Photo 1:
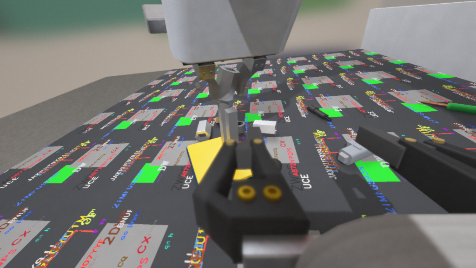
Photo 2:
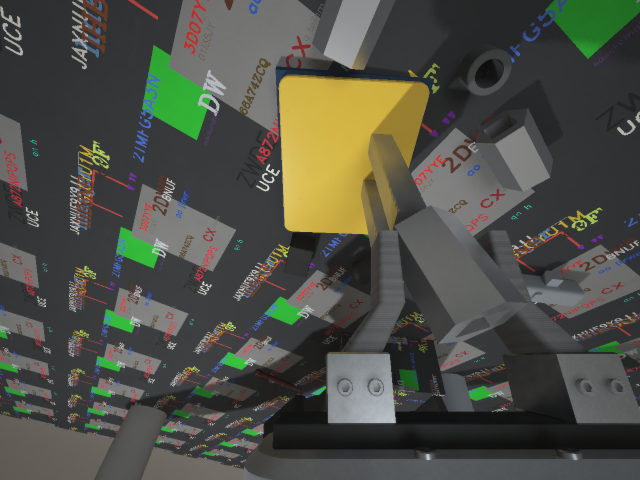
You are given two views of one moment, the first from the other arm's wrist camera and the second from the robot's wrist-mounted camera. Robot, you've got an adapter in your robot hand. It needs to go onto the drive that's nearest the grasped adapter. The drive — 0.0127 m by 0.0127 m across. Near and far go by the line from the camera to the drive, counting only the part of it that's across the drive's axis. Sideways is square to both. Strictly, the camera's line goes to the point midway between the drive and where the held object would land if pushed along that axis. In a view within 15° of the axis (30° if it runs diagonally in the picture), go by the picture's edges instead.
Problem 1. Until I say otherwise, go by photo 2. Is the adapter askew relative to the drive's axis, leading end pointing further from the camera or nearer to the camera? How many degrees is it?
nearer, 15 degrees

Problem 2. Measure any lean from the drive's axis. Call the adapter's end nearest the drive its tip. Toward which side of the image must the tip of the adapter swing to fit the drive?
Right

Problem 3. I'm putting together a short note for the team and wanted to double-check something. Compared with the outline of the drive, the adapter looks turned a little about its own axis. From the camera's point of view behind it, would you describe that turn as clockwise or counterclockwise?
Counterclockwise

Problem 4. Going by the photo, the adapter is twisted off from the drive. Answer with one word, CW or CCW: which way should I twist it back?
CW
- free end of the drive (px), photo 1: [222, 102]
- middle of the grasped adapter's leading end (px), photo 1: [222, 97]
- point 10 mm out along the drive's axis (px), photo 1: [222, 95]
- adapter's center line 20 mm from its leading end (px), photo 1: [226, 82]
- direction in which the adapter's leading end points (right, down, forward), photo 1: [-0.28, 0.81, 0.51]
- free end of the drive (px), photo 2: [409, 224]
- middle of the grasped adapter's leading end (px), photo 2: [418, 231]
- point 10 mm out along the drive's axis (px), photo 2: [416, 241]
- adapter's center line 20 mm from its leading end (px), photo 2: [448, 275]
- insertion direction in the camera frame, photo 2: [0.00, -0.67, 0.75]
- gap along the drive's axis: 6.5 mm
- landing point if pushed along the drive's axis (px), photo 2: [414, 221]
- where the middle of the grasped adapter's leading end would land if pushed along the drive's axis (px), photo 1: [223, 101]
